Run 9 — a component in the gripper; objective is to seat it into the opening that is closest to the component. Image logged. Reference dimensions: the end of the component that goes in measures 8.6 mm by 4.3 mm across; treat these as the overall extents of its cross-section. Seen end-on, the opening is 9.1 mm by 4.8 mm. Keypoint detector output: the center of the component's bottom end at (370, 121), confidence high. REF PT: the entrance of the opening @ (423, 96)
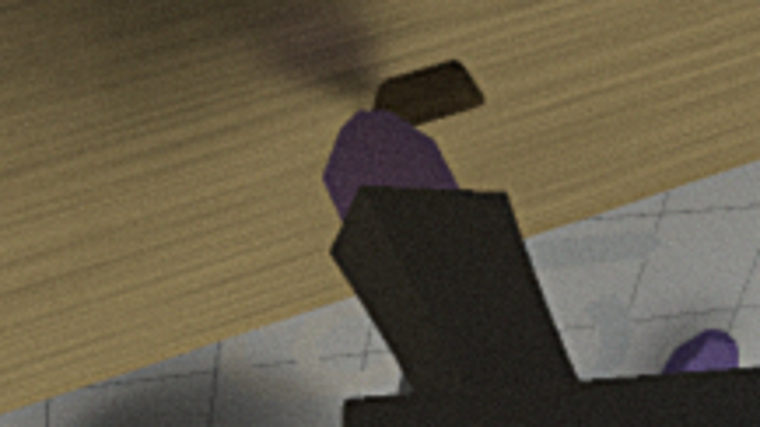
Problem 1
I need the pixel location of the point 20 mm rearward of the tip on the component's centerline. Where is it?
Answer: (476, 340)
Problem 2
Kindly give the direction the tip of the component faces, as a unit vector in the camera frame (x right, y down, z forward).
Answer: [-0.42, -0.74, 0.52]
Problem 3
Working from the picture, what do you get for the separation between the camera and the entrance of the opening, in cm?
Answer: 10.7 cm
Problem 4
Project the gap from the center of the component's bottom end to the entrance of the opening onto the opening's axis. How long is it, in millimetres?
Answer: 2.3 mm
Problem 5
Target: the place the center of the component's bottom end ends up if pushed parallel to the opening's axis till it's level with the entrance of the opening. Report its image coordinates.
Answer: (359, 102)
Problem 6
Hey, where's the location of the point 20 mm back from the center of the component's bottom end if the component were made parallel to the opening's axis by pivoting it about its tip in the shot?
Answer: (479, 309)
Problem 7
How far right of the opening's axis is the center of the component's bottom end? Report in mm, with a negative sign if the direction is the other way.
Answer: -4.1
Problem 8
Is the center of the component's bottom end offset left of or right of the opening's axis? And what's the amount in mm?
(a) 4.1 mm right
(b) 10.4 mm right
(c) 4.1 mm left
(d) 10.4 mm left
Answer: c
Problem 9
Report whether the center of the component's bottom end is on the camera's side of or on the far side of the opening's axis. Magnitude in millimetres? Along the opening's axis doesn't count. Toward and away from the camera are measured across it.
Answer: camera's side, 2.4 mm
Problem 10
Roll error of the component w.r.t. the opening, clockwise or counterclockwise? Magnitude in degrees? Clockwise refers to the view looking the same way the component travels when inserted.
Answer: clockwise, 26.4°
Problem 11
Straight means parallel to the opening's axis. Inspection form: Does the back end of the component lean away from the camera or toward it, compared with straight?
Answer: The back end leans 7.1° away from the camera.
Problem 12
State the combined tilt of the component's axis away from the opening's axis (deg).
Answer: 7.9°
